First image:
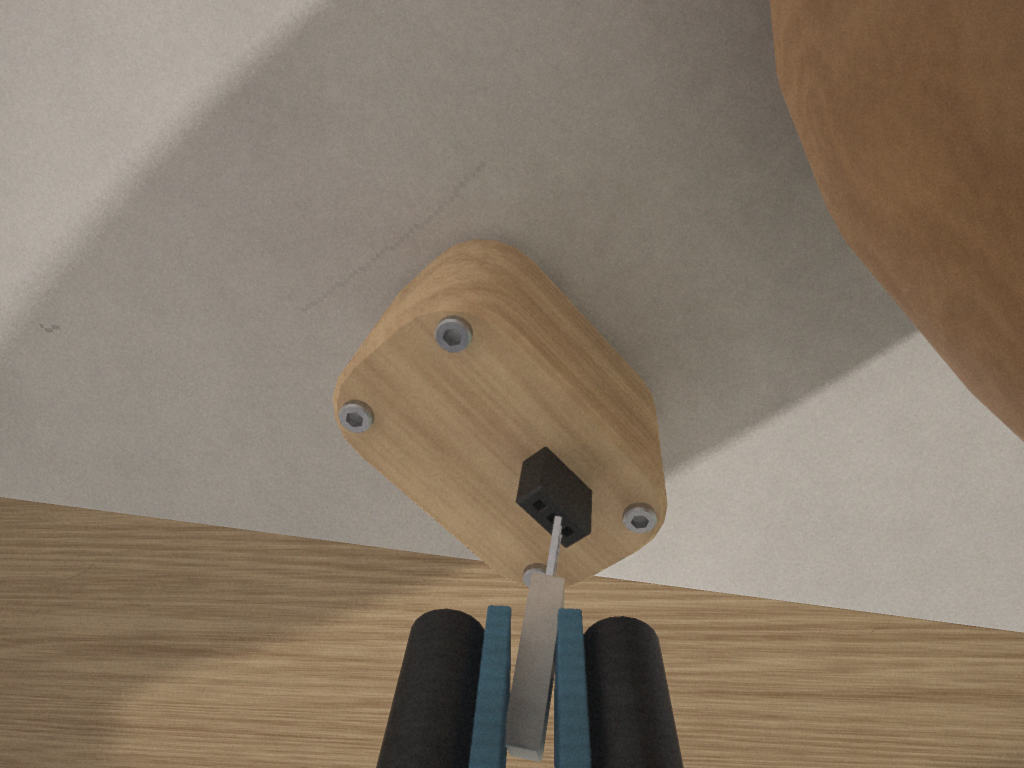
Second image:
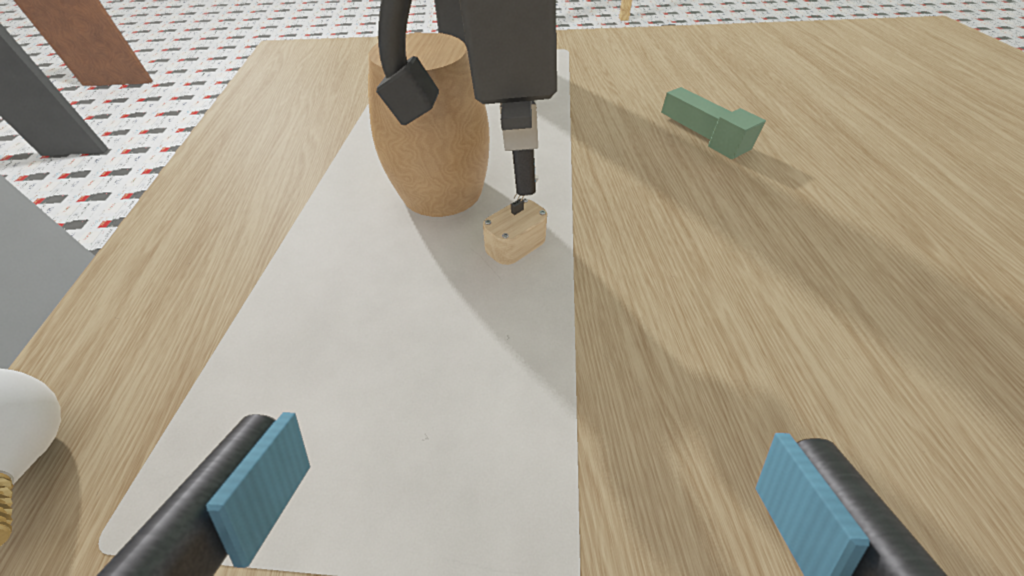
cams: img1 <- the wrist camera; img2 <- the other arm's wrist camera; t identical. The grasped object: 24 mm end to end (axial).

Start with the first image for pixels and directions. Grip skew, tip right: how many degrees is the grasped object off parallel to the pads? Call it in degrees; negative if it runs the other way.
+7.9
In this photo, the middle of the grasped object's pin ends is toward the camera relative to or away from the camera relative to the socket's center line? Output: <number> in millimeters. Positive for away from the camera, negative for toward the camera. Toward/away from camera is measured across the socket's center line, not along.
-0.2
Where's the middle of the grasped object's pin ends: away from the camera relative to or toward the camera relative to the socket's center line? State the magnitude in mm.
toward, 0.2 mm
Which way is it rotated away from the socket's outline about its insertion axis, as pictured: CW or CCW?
CW
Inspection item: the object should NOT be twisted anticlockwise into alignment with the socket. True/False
False
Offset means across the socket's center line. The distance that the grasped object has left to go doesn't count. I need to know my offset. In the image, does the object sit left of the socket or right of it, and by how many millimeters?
Right of it, 0.7 mm
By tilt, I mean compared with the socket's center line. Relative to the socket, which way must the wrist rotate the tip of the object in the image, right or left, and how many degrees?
Left, 3.4 degrees
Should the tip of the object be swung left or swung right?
It should be swung left.
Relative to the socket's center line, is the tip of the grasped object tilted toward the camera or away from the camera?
toward
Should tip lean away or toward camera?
away
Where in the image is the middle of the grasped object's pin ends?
[558, 527]
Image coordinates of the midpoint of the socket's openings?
[553, 519]
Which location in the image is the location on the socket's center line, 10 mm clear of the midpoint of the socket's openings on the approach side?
[547, 582]
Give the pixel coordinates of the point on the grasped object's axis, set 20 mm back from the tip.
[529, 711]
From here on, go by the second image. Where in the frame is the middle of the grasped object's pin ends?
[517, 199]
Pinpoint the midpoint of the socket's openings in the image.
[517, 201]
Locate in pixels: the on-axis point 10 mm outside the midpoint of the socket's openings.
[517, 190]
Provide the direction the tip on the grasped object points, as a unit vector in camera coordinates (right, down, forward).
[-0.42, 0.51, 0.75]
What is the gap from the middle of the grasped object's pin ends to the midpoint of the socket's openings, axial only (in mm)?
1.4 mm
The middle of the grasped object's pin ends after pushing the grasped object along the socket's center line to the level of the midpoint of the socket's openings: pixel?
[517, 201]
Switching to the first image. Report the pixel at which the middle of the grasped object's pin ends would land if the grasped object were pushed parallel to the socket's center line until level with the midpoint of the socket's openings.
[559, 518]
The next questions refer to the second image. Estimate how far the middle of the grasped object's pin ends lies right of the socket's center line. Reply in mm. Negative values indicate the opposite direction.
-0.2
